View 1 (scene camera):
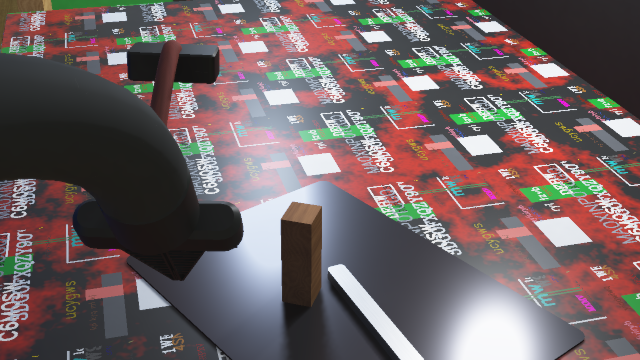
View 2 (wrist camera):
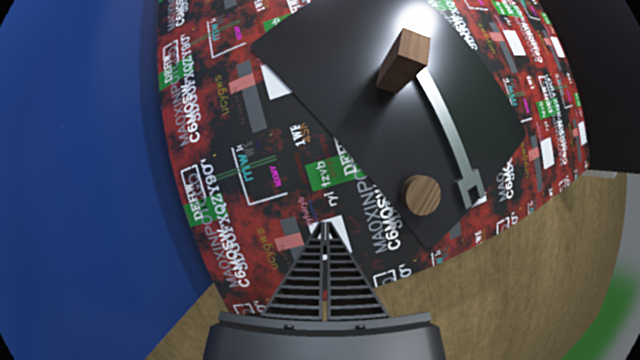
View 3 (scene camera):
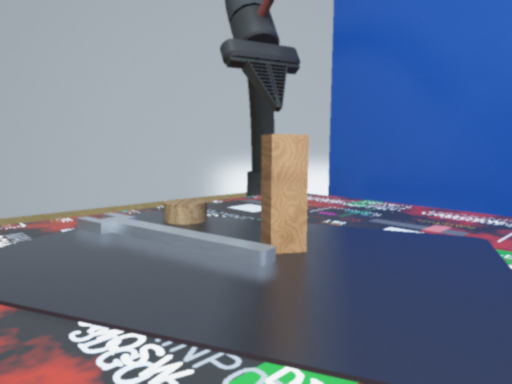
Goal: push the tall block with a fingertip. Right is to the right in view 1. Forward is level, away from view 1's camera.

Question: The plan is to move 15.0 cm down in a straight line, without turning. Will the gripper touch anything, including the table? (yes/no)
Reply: yes
